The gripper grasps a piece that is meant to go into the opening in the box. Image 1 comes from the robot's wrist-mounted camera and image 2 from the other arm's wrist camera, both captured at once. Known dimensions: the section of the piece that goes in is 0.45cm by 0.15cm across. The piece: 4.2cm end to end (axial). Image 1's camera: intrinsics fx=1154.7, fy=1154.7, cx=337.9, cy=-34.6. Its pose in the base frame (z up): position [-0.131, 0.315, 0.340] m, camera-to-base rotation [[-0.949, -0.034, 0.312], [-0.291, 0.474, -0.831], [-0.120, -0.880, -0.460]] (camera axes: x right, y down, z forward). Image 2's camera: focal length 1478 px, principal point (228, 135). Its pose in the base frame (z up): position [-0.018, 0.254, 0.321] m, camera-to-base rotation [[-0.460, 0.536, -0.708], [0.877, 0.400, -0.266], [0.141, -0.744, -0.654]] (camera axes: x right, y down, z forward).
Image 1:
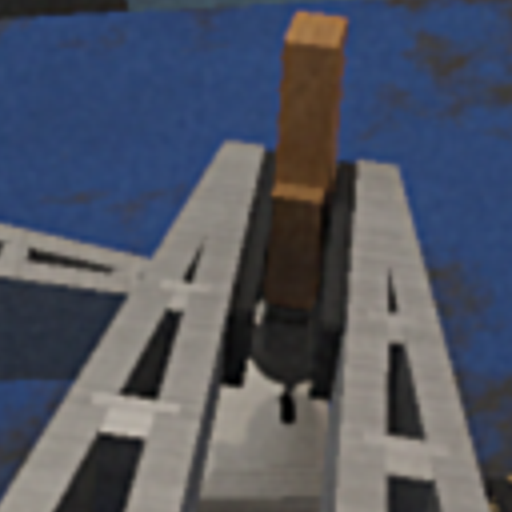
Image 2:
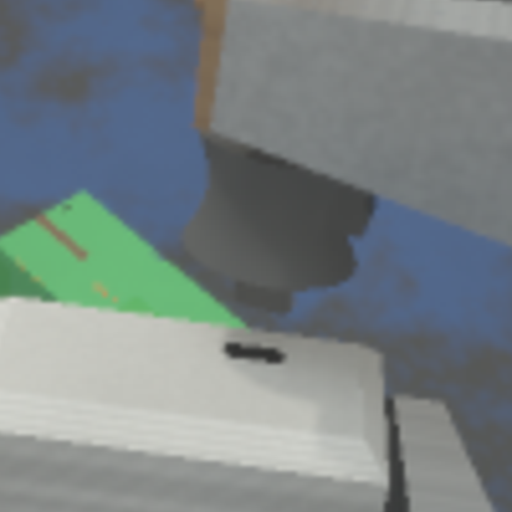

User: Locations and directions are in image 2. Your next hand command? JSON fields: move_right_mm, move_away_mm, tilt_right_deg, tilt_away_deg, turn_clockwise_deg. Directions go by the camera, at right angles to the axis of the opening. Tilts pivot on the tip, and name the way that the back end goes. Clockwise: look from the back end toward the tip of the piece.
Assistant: {"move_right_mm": 0.0, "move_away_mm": 0.0, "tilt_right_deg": 2, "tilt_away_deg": 2, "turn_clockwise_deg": -14}

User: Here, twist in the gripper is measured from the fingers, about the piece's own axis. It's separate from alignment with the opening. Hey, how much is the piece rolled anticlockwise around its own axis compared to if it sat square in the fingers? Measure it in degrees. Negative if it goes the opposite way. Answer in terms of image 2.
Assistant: -5
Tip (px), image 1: (291, 378)
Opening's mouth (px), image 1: (287, 408)
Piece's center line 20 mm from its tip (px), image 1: (302, 225)
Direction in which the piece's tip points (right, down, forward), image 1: [-0.07, 0.92, 0.39]
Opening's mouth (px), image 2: (254, 353)
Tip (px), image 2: (262, 303)
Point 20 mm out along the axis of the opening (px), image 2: (294, 112)
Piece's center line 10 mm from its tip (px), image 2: (277, 185)
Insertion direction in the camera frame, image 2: [-0.13, 0.88, 0.46]
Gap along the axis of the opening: 4.4 mm
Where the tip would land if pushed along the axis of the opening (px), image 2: (254, 353)
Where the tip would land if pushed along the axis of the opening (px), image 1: (287, 408)
